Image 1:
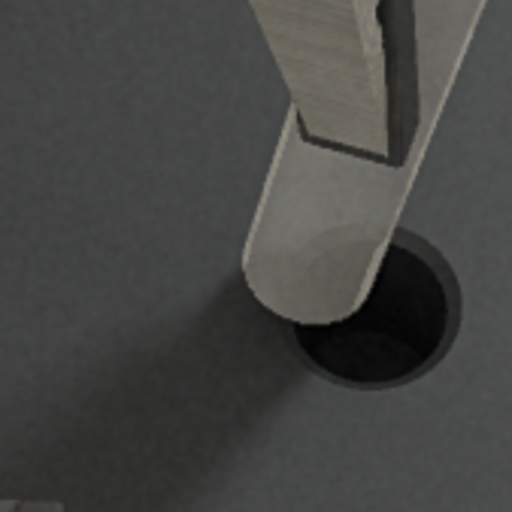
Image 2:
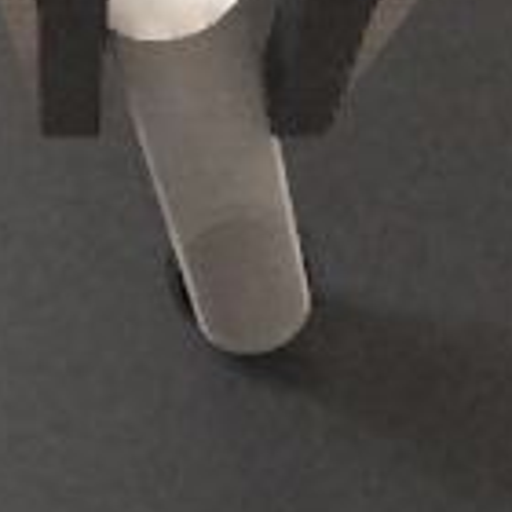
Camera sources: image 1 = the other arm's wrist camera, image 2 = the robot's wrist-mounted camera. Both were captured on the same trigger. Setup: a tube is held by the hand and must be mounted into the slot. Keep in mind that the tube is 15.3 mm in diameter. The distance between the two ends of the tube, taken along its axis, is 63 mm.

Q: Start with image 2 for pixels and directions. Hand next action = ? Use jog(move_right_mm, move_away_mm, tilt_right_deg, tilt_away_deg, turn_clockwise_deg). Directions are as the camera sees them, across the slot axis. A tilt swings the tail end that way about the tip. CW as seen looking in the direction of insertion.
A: jog(-1.8, 7.6, 12, -6, 0)
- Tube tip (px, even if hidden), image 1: (305, 272)
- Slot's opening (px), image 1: (369, 305)
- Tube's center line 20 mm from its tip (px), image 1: (341, 174)
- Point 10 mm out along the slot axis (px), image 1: (371, 268)
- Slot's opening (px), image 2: (244, 271)
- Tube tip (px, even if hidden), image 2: (253, 308)
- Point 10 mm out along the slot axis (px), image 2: (249, 238)
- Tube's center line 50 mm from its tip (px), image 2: (190, 65)
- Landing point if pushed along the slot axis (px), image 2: (251, 322)
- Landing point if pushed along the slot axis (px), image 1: (305, 288)
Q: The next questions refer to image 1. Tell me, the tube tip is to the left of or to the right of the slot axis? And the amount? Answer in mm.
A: Left, 7.6 mm
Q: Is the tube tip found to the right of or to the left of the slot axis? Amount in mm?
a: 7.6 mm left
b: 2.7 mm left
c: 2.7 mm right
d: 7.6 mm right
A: a
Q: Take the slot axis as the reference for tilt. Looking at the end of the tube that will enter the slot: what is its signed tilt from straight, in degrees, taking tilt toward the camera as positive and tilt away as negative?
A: 8°
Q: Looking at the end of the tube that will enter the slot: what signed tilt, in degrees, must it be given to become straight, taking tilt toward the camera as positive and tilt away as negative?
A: -8°
